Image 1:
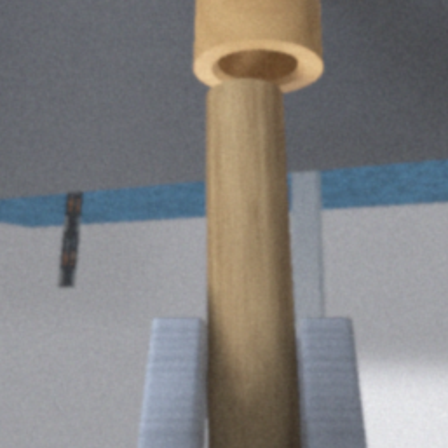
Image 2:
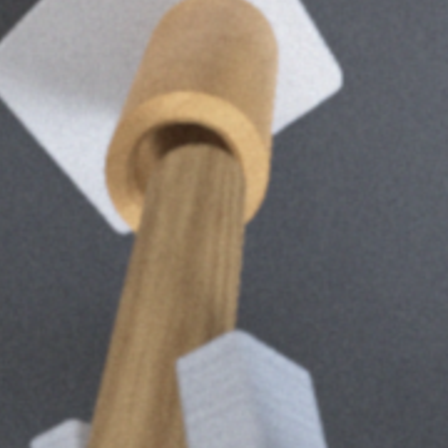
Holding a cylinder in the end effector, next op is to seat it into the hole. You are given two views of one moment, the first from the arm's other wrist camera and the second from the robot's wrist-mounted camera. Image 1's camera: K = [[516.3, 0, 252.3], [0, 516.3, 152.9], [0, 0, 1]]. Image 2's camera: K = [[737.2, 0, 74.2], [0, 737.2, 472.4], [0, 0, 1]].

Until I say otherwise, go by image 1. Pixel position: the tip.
(245, 96)

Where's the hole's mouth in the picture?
(258, 70)

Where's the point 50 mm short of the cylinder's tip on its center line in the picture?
(250, 279)

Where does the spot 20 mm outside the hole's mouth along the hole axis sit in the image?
(258, 137)

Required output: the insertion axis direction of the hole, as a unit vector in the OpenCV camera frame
[0.00, -0.96, 0.27]

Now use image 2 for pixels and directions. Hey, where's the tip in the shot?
(196, 191)

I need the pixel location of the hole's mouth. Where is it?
(183, 176)

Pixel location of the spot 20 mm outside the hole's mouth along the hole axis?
(171, 225)

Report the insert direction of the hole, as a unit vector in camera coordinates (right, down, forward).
[0.21, -0.75, 0.62]

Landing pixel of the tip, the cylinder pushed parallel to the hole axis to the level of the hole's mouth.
(201, 171)

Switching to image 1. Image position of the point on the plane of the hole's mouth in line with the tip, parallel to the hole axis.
(245, 68)

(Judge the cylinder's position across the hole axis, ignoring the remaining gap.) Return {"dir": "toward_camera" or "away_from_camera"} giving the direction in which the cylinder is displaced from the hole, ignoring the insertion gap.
{"dir": "toward_camera"}

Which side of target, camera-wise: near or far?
Near.

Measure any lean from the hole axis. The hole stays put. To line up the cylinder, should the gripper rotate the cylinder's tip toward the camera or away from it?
Rotate the tip 4° toward the camera.

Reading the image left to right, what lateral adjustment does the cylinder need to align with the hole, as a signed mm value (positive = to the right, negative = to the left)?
+3.7 mm

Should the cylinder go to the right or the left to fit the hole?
It should go to the right.

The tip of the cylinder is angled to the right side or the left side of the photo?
It is angled to the left side.

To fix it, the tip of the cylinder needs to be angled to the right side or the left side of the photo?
It needs to be angled to the right side.

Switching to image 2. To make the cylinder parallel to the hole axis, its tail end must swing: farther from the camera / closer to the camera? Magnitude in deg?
Closer, 4 degrees

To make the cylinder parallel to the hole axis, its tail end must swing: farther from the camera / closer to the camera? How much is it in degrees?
Closer, 4 degrees

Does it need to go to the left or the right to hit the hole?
left
